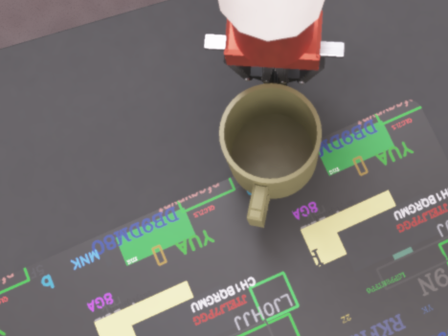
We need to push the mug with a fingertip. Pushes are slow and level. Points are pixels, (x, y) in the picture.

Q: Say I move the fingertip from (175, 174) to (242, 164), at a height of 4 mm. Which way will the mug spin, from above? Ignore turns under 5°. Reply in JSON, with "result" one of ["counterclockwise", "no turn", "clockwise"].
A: {"result": "no turn"}
